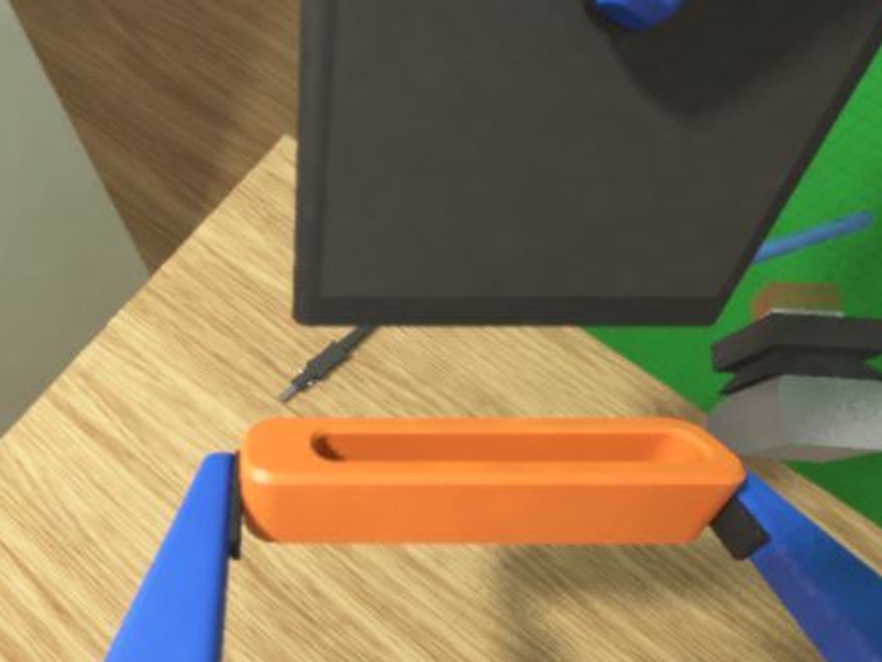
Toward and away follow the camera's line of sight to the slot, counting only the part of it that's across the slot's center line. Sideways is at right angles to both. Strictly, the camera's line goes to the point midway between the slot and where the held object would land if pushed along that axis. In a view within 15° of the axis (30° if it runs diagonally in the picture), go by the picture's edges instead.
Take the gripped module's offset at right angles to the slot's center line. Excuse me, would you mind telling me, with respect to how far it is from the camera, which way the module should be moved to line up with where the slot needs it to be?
Nearer the camera

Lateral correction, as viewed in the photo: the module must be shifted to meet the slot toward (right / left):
Right

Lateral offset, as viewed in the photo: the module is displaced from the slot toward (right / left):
Left
